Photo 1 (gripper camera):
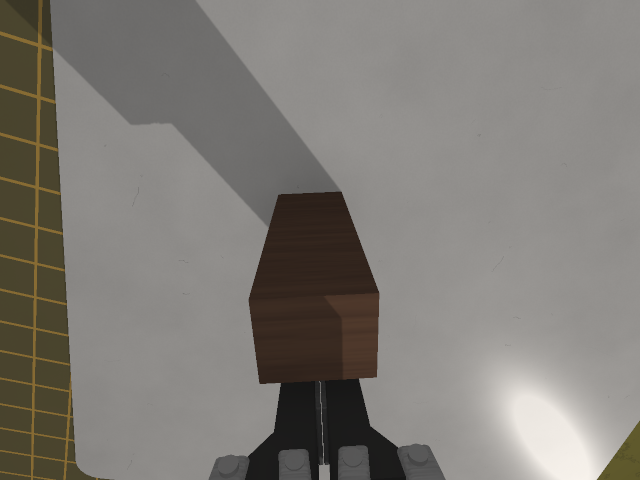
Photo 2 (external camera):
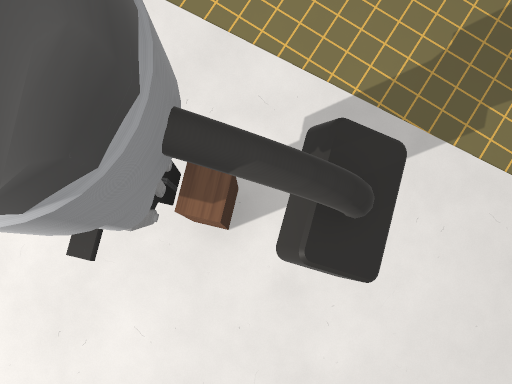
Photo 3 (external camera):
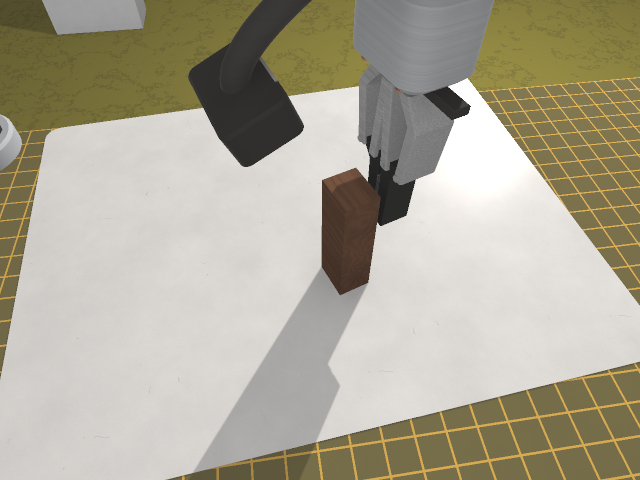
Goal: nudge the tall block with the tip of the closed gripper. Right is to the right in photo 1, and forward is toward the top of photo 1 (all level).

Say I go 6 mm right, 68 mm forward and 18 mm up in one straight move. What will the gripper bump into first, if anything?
The tall block
